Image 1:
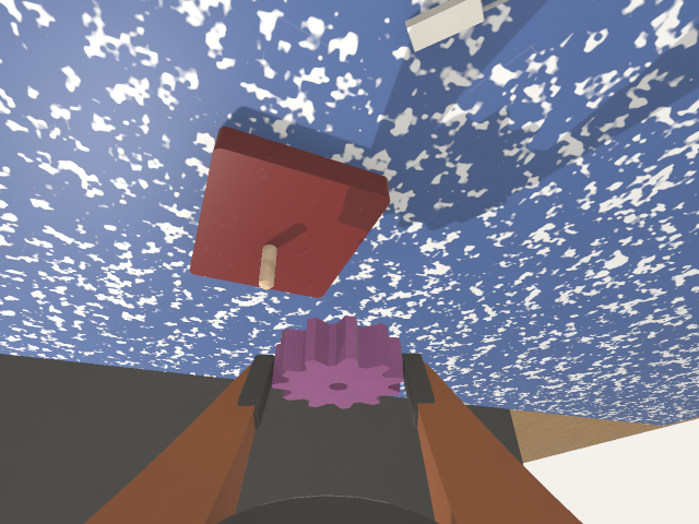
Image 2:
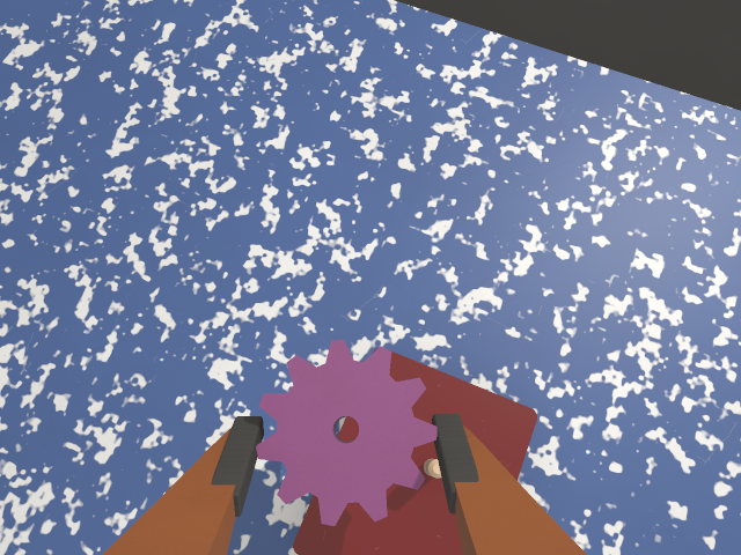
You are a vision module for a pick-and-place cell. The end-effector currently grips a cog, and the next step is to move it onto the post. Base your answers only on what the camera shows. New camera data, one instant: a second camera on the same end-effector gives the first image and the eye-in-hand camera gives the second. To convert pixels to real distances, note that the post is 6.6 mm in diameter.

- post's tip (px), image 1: (265, 287)
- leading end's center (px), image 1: (338, 347)
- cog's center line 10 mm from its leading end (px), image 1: (338, 368)
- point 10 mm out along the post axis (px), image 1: (263, 307)
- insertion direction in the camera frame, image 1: [-0.03, -0.81, 0.58]
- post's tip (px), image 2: (437, 468)
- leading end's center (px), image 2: (347, 429)
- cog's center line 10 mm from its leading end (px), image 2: (346, 429)
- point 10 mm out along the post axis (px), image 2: (441, 469)
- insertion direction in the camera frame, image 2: [0.01, 0.28, 0.96]
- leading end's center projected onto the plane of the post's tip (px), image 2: (350, 431)
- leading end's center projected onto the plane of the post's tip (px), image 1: (338, 301)
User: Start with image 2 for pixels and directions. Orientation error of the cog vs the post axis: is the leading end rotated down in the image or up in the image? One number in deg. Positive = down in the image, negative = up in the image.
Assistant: -3
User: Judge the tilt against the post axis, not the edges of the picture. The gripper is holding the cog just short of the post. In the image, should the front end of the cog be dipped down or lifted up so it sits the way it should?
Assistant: down
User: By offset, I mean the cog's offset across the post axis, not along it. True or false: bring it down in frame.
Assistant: True
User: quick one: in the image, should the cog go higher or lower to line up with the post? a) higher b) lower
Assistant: b
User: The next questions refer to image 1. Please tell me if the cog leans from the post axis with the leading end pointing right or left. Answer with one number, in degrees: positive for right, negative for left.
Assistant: +1
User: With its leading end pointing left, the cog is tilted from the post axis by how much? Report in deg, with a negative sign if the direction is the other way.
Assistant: -1
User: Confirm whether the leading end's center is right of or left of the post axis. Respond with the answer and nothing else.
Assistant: right
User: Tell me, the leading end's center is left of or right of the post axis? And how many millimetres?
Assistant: 33 mm right
